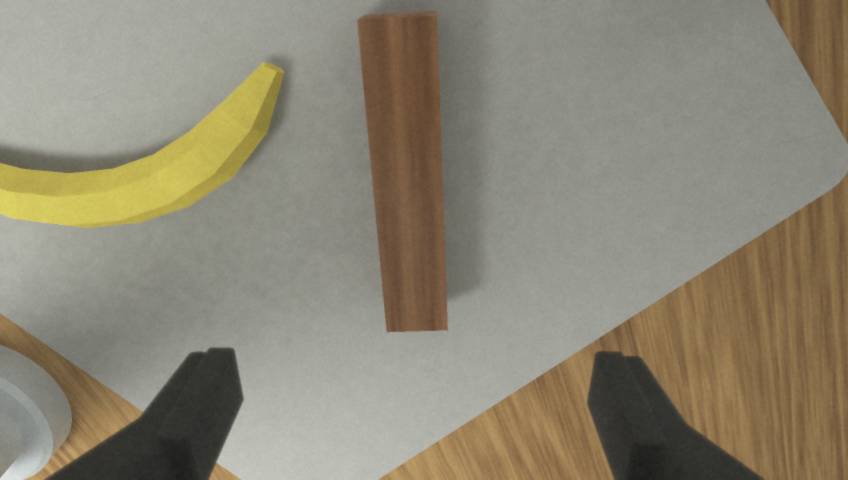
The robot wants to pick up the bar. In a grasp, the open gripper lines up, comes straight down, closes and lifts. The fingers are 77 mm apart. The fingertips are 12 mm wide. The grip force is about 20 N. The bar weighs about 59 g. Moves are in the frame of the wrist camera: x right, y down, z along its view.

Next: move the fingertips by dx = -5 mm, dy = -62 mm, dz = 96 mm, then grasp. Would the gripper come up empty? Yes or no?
Yes

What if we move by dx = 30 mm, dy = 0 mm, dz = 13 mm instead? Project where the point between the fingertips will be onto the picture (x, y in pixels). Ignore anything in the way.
(537, 363)

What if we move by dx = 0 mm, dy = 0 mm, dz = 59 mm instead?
(417, 331)

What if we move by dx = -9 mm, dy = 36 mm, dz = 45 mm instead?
(388, 458)

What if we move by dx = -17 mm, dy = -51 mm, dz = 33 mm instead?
(356, 164)
